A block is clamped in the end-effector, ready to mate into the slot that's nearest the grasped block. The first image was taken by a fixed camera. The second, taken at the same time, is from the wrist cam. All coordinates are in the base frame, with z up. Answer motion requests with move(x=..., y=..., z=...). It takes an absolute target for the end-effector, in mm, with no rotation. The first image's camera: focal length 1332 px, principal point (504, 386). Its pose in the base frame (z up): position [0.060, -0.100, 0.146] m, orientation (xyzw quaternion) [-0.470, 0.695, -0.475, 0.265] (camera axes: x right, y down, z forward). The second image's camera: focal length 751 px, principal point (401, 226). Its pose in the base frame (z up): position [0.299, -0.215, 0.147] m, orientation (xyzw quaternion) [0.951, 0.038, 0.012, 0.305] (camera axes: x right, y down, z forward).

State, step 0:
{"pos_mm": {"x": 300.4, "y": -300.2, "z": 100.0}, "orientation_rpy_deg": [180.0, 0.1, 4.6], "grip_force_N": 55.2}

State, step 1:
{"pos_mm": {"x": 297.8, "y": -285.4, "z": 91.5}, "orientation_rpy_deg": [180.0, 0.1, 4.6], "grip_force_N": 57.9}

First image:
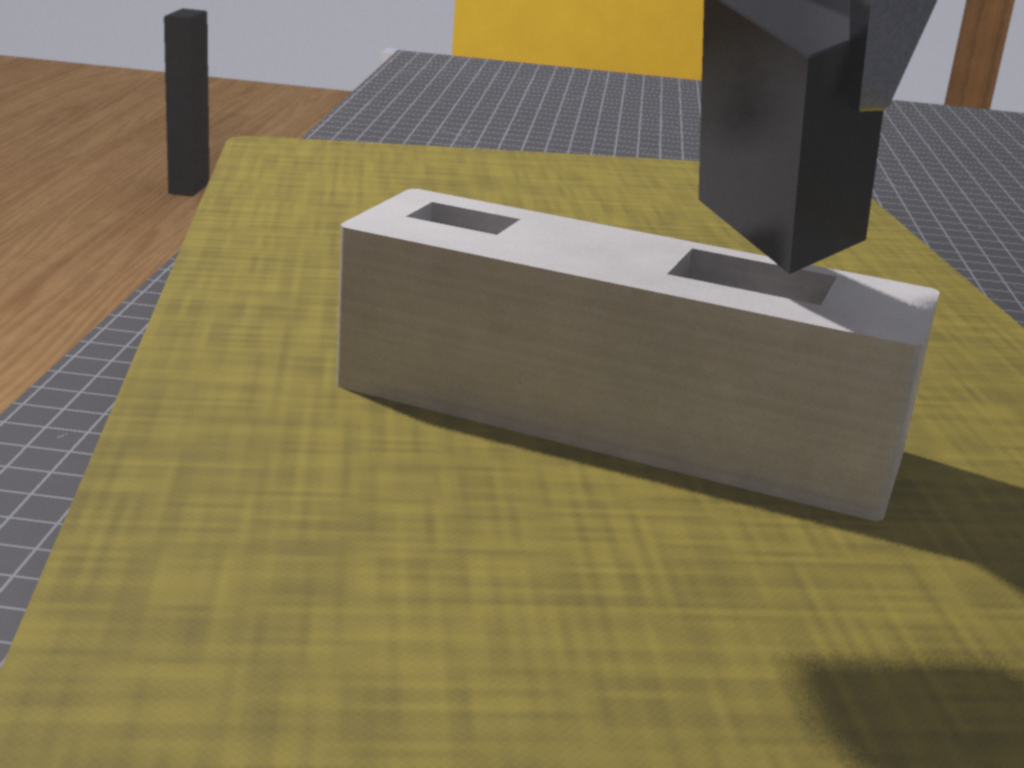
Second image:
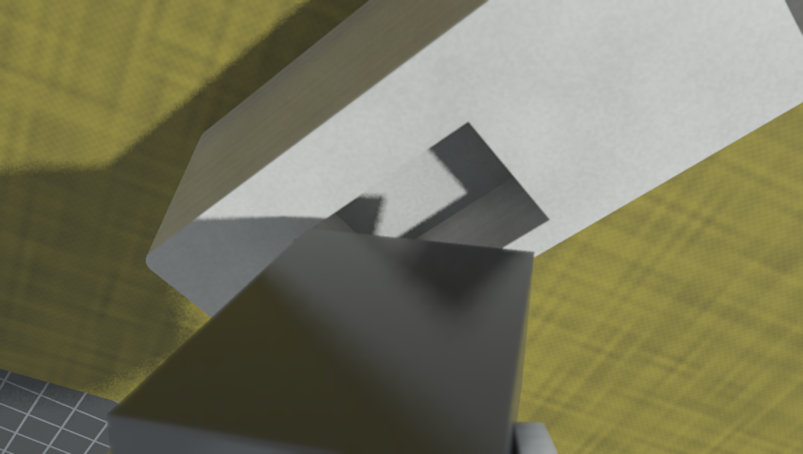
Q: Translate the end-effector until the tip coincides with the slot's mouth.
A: move(x=298.4, y=-280.6, z=77.9)

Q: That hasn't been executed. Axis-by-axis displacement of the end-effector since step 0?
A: {"x": -2.6, "y": 14.8, "z": -8.5}

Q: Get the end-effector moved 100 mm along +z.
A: move(x=297.8, y=-285.4, z=191.5)
